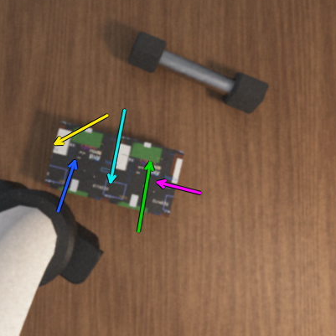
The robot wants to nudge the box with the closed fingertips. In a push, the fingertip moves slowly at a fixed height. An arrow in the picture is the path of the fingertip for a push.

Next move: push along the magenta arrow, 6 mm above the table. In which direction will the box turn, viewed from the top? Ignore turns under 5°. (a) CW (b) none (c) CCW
b
